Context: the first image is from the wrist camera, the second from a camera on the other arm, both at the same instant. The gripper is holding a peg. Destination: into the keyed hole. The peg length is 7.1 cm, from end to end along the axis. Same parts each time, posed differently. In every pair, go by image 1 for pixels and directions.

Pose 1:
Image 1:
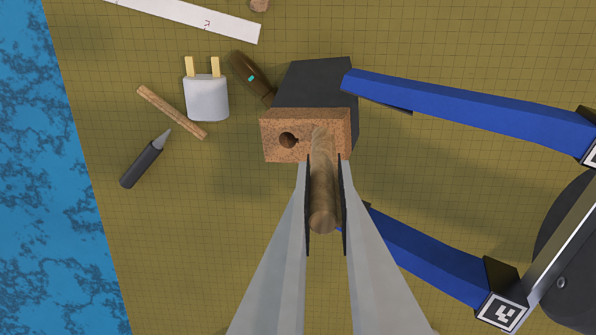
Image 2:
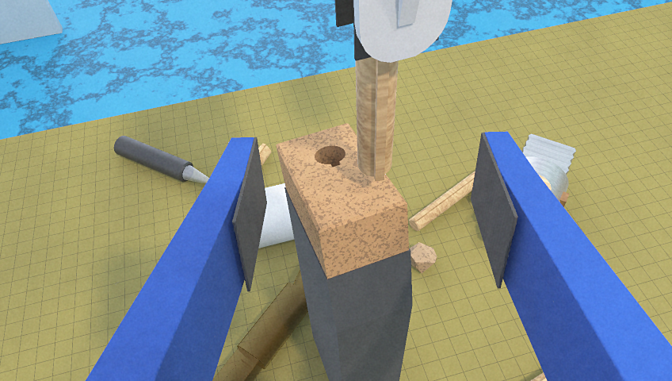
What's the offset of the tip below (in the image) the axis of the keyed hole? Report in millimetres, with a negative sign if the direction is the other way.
-8.4
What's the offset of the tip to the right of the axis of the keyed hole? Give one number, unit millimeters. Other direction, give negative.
19.6

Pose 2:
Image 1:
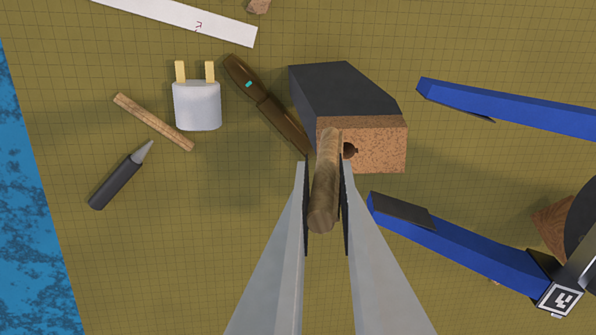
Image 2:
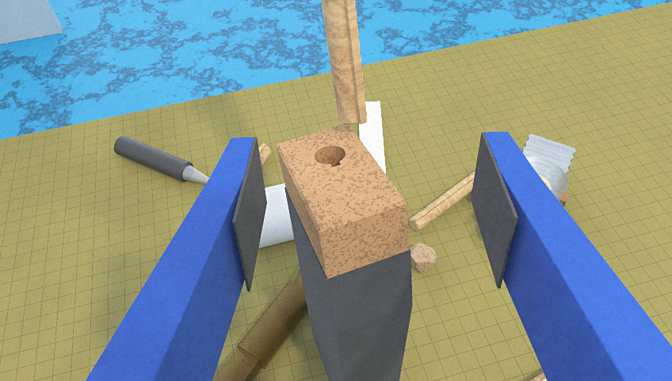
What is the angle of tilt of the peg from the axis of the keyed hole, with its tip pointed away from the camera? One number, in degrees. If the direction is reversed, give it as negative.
0
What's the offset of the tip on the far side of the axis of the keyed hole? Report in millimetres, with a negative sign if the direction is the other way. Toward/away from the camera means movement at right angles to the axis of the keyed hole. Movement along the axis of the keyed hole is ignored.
-10.9
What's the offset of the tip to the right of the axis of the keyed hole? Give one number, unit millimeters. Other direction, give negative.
-6.9
